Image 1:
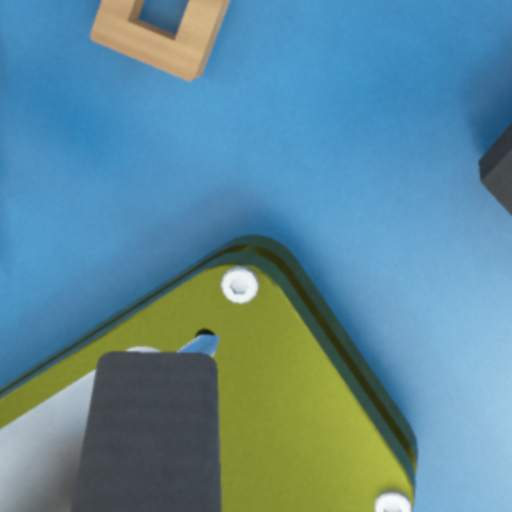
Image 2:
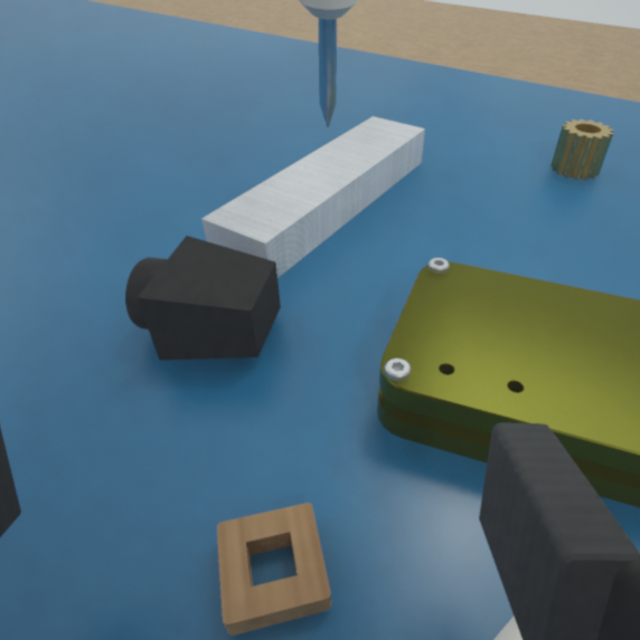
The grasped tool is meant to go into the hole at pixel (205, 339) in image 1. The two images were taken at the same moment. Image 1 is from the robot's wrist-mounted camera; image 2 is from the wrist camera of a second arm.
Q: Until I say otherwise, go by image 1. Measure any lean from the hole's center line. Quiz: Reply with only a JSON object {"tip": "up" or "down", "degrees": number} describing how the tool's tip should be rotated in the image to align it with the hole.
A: {"tip": "up", "degrees": 4}
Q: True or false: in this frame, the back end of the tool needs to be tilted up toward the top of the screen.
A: False
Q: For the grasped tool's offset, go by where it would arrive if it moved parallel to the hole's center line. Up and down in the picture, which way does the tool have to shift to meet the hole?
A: Down
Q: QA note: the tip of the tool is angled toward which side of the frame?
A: Right
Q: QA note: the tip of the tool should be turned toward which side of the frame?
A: Left
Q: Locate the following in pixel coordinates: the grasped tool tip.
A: (217, 337)
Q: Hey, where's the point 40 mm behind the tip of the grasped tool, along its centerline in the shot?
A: (45, 465)
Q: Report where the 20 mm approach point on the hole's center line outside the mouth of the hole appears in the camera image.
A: (178, 381)
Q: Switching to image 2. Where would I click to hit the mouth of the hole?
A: (446, 369)
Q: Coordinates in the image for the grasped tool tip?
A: (327, 126)
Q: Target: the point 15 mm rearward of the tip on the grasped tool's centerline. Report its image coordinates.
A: (327, 34)
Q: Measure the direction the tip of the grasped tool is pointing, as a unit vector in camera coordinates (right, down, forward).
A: [-0.04, 0.61, 0.79]
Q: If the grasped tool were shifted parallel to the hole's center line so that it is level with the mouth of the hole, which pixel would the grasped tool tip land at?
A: (332, 371)
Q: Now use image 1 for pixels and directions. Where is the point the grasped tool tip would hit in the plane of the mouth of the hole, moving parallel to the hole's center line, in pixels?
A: (295, 211)
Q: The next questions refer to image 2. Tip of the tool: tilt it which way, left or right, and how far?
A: 3° to the right
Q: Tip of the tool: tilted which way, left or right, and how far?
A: 3° to the left
